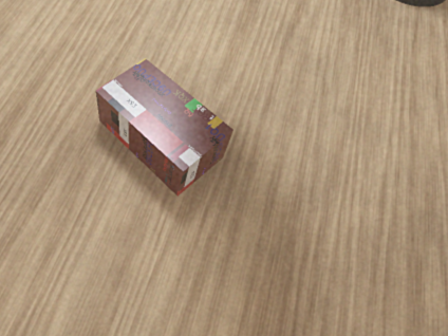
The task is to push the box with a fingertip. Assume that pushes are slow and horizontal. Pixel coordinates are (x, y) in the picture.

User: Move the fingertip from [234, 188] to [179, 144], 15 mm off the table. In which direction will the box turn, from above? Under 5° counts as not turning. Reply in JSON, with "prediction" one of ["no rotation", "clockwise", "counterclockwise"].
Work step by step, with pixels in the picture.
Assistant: In the picture, it goes mostly left.
The center of mass is at [160, 124]. Projected to the push's height, it's at [160, 129].
The push's line passes through the center of mass.
Pushing left, through the center of mass, slides it with almost no turn.
Answer: {"prediction": "no rotation"}
